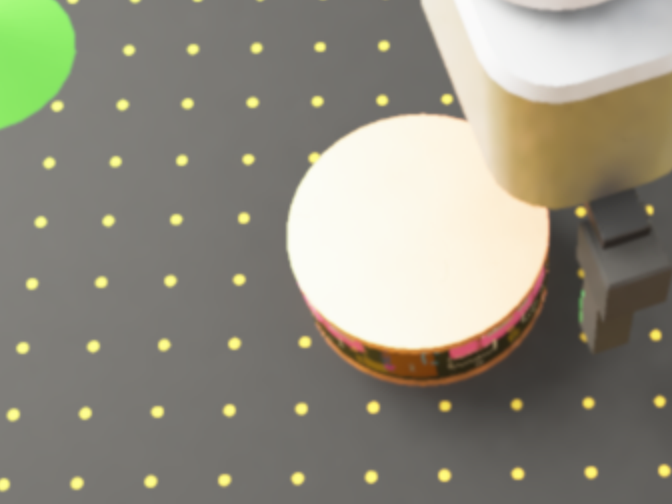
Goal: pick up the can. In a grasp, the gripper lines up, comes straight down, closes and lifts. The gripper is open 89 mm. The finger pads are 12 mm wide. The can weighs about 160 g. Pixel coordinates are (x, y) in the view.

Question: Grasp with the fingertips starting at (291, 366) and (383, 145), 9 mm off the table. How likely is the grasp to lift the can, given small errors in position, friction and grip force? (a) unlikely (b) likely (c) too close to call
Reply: c
